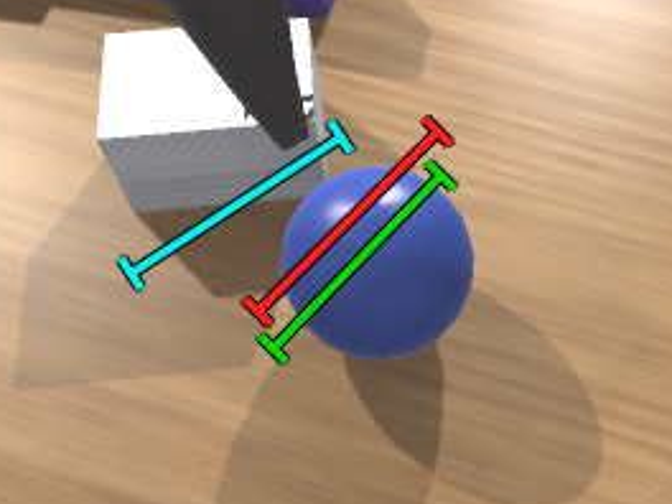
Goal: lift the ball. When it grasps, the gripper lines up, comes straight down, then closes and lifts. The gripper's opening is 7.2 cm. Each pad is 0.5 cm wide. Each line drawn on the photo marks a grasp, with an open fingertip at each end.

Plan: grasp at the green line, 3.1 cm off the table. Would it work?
Yes.
